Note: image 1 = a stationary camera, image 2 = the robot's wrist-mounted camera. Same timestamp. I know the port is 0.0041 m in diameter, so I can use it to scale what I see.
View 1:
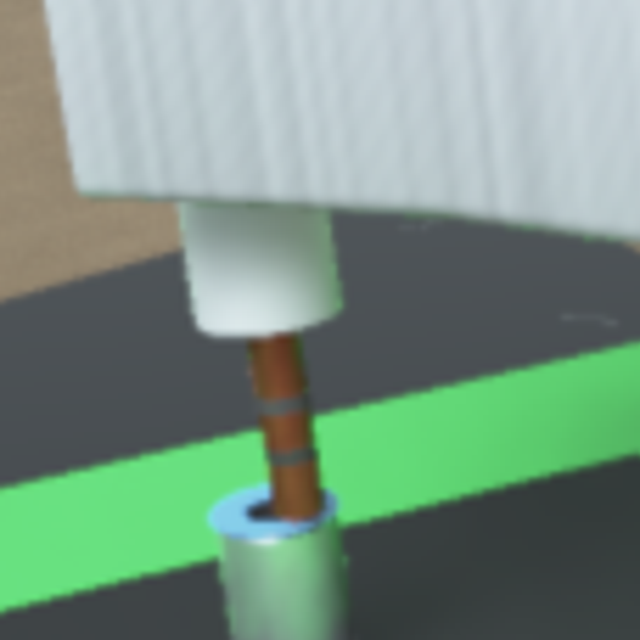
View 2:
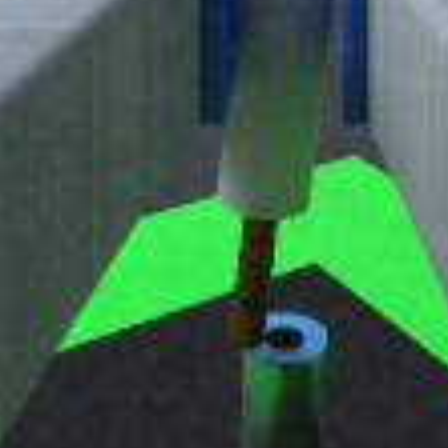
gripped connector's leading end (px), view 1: x=301, y=517
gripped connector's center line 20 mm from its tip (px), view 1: x=255, y=224
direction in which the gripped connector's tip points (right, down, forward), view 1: [0.06, 0.94, 0.35]
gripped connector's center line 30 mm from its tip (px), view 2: x=283, y=34
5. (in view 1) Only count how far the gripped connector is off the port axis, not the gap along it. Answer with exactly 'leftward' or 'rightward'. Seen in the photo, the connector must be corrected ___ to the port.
leftward
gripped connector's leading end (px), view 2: x=245, y=343
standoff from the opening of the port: 0.0013 m
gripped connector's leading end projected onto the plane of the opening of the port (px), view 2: x=245, y=356
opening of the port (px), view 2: x=284, y=338
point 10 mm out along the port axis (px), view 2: x=288, y=238
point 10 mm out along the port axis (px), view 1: x=254, y=373
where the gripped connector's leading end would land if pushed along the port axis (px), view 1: x=303, y=534
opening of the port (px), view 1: x=275, y=510
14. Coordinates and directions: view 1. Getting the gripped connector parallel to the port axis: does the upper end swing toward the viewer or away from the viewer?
toward
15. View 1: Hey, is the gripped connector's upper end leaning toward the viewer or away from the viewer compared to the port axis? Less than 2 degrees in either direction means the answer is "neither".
away
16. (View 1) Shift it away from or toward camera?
Away
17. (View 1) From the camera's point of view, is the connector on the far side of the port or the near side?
The near side
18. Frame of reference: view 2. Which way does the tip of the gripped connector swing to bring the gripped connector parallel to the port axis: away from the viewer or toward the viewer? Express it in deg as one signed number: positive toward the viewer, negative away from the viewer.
-2
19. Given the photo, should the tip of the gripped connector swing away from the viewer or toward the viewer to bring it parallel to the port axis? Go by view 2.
away
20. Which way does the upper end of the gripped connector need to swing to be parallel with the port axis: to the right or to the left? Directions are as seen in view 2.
left
